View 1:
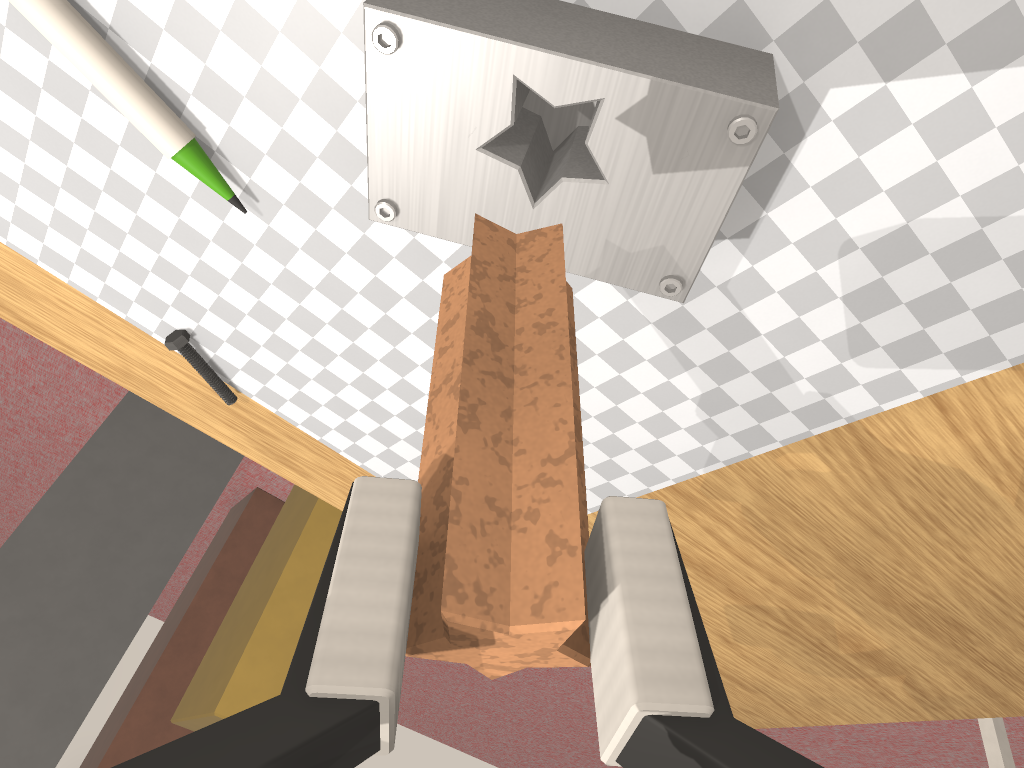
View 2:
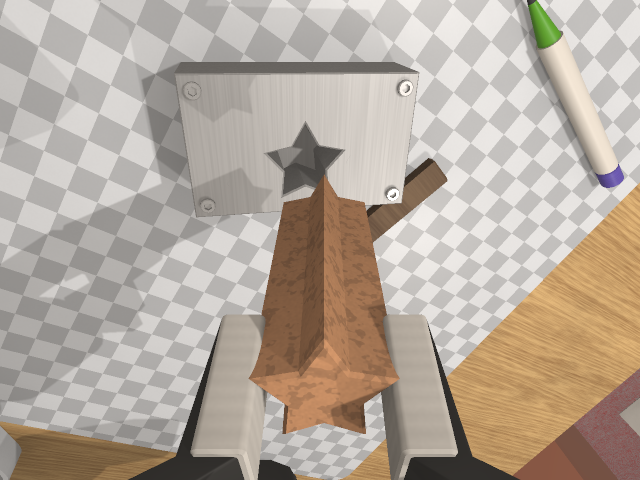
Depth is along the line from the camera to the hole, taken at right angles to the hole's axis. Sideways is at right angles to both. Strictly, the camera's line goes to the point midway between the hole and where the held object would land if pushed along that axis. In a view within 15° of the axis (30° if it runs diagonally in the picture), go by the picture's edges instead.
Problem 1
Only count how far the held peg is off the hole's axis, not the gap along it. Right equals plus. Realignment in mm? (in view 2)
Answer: 1.3 mm

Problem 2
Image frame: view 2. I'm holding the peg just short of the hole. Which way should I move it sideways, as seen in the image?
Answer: Right.

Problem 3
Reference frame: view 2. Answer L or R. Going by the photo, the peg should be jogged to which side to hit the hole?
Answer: R

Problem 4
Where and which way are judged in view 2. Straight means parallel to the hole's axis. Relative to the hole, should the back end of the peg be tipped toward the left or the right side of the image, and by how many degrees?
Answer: Toward the right side, 11 degrees

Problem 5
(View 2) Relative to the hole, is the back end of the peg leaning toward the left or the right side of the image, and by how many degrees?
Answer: Toward the left side, 11 degrees

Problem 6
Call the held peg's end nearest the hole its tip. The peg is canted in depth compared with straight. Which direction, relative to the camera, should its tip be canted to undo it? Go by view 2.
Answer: Toward the camera

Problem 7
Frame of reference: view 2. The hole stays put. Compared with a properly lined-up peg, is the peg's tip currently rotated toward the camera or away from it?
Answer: The tip is rotated 5° away from the camera.
